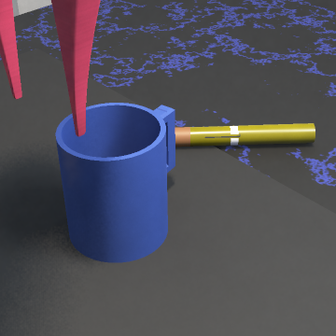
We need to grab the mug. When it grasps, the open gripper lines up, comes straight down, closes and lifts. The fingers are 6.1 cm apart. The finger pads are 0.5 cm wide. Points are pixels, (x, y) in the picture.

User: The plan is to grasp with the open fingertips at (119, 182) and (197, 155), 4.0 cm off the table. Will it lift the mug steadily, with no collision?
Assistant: Yes
